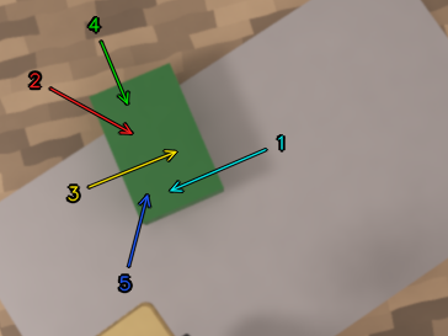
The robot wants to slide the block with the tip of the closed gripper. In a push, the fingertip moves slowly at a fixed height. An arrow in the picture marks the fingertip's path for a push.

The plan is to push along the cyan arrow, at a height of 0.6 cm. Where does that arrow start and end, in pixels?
From (265, 149) to (171, 190)

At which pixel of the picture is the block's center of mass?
(157, 145)

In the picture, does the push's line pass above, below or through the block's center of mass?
Below it

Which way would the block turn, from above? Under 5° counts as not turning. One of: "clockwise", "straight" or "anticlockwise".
clockwise
